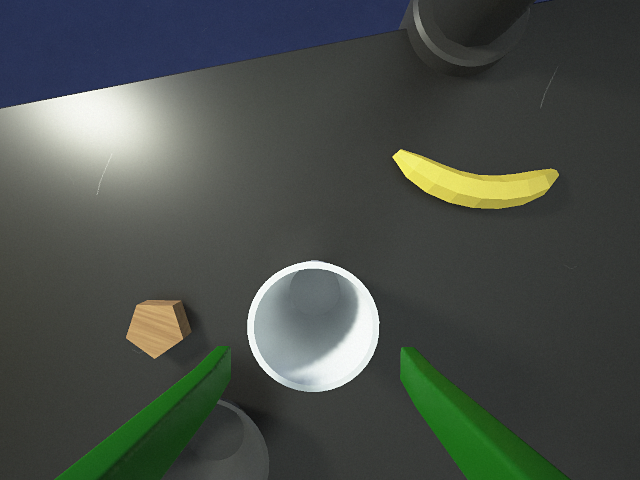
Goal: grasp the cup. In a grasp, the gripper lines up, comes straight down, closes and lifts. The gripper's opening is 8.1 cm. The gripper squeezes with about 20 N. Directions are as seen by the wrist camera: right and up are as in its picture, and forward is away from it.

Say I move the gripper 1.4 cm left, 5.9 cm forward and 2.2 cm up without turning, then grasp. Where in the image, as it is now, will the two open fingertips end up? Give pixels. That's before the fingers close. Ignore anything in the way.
[235, 295] and [356, 296]

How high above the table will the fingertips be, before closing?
5.5 cm

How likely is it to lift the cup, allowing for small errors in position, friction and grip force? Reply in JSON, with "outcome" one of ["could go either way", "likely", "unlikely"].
{"outcome": "unlikely"}

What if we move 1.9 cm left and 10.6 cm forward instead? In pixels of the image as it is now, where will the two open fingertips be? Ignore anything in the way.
[245, 311] and [343, 312]

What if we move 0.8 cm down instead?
[231, 380] and [400, 381]

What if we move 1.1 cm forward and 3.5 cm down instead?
[237, 422] and [395, 423]

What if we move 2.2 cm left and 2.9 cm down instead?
[185, 424] and [355, 425]
